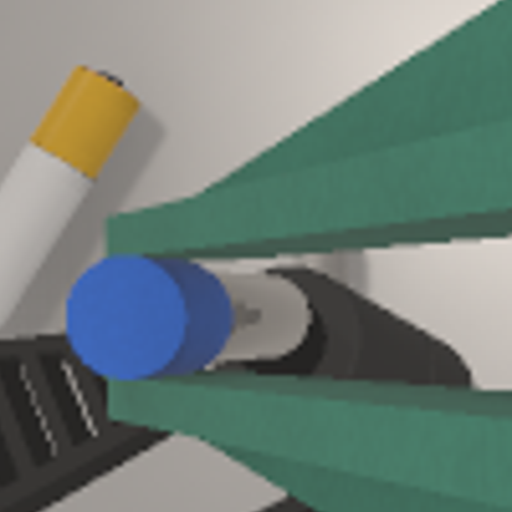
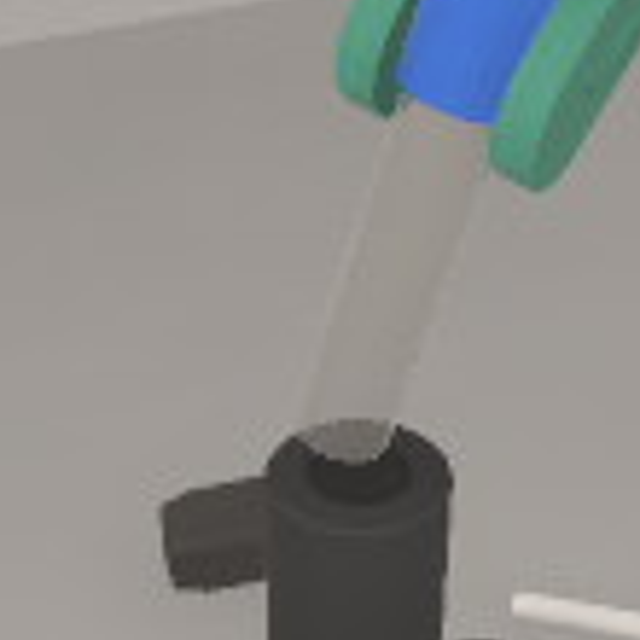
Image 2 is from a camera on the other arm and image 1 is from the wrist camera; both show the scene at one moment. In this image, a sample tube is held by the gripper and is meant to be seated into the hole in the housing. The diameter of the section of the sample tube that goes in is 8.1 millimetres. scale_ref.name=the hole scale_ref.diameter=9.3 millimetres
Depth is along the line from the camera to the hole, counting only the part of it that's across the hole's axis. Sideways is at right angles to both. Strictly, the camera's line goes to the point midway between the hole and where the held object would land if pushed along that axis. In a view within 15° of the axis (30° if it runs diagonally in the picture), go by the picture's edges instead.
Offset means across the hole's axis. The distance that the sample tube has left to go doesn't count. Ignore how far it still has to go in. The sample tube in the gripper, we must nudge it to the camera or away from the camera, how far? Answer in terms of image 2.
To the camera, 0.9 mm.
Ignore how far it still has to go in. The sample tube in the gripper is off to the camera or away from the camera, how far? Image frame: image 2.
Away from the camera, 0.9 mm.
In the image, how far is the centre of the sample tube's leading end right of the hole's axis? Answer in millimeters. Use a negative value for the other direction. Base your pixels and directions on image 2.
-1.8
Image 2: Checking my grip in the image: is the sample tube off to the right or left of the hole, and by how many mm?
Left, 1.8 mm
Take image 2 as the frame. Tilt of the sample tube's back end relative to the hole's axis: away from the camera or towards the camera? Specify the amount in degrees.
away, 3°
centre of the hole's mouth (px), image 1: [281, 341]
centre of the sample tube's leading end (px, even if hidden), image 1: [270, 316]
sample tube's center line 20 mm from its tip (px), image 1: [213, 316]
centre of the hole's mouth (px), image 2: [358, 471]
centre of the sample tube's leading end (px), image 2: [338, 435]
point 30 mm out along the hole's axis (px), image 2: [367, 148]
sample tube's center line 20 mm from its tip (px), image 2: [411, 229]
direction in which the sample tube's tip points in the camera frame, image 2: [-0.28, 0.82, 0.51]
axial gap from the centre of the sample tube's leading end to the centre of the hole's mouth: 3.0 mm
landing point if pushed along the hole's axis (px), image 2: [338, 464]
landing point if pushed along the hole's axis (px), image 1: [282, 322]
